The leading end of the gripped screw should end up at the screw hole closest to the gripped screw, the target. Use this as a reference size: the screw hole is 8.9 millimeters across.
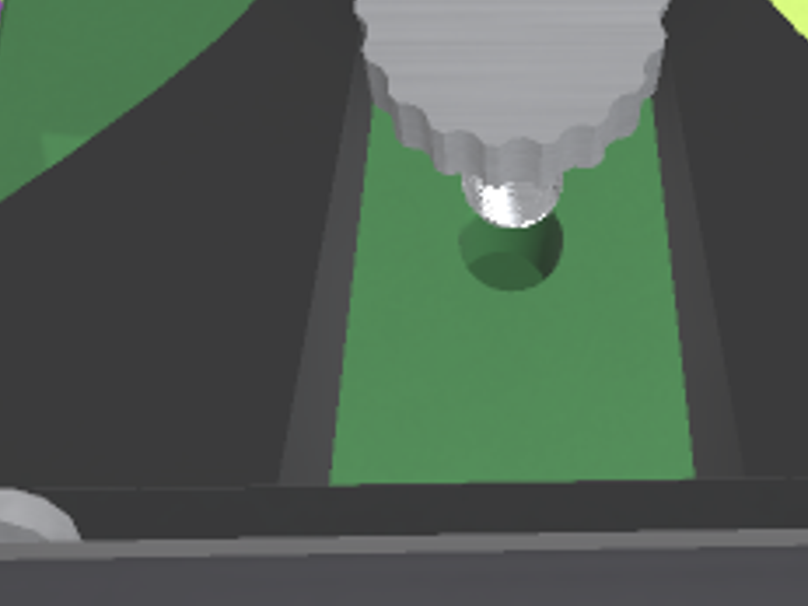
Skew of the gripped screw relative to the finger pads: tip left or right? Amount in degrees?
0°

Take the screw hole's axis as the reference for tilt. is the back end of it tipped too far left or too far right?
left

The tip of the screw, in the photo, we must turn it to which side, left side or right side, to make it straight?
left
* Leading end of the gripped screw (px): (513, 180)
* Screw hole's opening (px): (511, 239)
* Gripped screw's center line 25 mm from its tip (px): (513, 38)
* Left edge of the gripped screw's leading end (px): (464, 174)
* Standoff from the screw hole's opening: 13 mm
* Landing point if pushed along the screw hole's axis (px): (504, 234)
